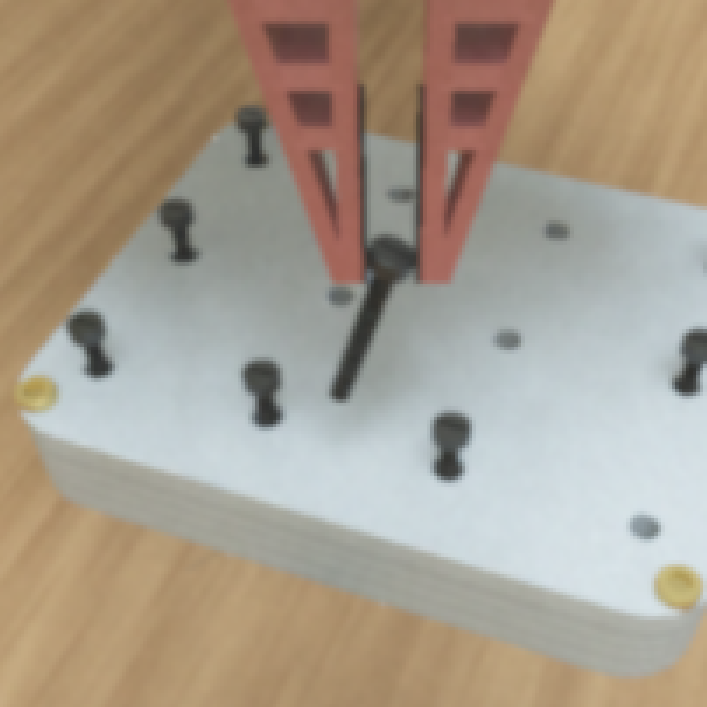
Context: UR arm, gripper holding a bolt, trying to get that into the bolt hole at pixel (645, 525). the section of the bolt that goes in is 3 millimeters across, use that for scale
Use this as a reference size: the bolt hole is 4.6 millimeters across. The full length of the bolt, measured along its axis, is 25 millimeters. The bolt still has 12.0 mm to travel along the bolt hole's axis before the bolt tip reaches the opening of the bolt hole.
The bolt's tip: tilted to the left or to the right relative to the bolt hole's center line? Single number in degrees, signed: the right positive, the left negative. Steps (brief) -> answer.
Tip at [339, 395]
20 mm back along its center line: [381, 283]
If it were straight, that would be at [331, 275]
The difference has a component of 48.8 px to the right
At about 8.34 px/mm, that's 48.8 / 8.34 = 5.9 mm
Its top leans asin(5.9 / 20) = 17° that way, so its tip points to the left
Answer: -17
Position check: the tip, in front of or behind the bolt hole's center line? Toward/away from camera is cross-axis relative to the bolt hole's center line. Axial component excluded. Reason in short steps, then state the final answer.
Tip at [339, 395], bolt hole at [645, 525]
Gap along the axis ≈ 12.0 mm
Pushed straight in, it lands at [342, 454]
Its miss has a component of 34.4 px away from the viewer
Scale that way ≈ 5.5 px/mm
Offset = 34.4 / 5.5 = 6.3 mm
Answer: Behind
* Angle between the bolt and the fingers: 19°
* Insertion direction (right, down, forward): [0.00, 0.55, 0.83]
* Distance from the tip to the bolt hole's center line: 44.0 mm
